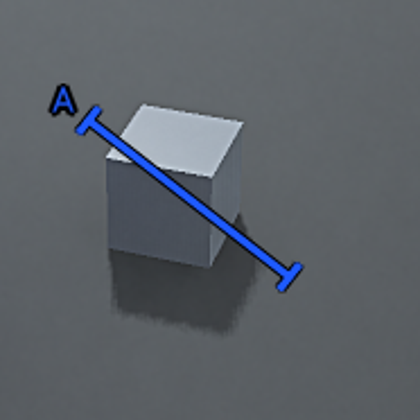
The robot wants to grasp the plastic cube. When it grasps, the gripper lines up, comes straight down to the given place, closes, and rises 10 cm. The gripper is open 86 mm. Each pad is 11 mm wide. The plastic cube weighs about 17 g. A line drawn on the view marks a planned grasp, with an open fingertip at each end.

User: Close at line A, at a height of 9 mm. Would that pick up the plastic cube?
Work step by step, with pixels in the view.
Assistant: Open fingertips: [88, 120] and [289, 276]
Way in: clear.
The fingers overlap it by 17 mm from their tips.
Width at the pads: 36 mm
Once gripped, the pads press on it head-on.
Weight: about 17 g
Center of mass: [175, 185], 3 mm horizontally from the middle of where it's gripped
The pads can hold that.
Answer: Yes.
